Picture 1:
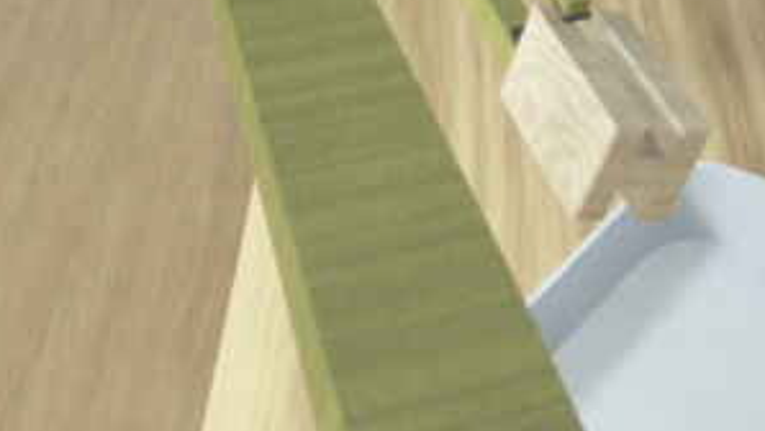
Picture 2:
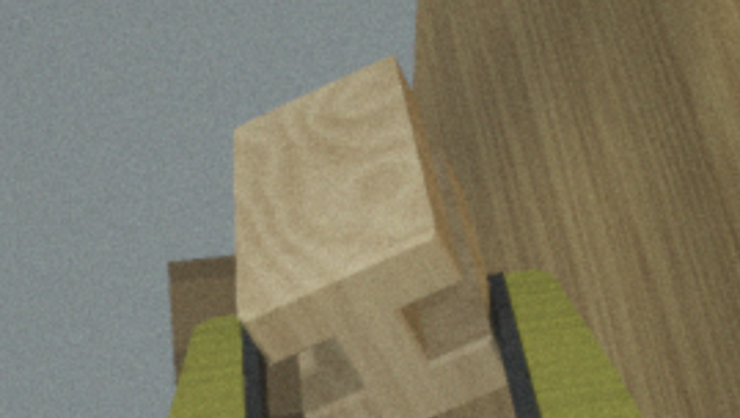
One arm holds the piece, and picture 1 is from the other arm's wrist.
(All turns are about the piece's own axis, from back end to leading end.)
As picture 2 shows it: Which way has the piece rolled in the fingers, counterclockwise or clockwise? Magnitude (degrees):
Counterclockwise, 18°
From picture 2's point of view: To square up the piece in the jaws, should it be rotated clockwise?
Yes
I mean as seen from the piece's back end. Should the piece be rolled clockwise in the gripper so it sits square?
Yes
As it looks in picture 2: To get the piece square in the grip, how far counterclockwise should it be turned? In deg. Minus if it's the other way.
-18
